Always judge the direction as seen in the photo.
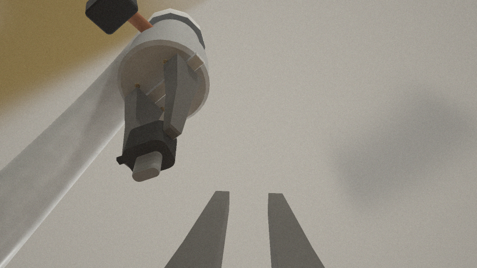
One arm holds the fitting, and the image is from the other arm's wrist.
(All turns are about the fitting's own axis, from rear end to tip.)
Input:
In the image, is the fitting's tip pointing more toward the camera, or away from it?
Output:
toward
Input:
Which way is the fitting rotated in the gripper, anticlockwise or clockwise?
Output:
clockwise
